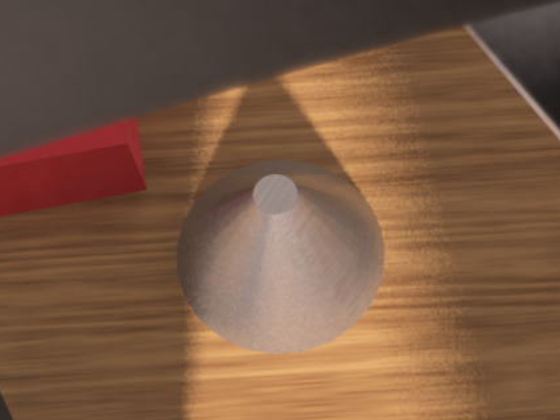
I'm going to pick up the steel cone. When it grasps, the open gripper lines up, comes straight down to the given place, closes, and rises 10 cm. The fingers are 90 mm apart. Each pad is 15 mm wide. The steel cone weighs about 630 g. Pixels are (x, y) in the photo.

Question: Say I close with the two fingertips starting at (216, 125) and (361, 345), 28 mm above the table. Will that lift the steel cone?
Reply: No
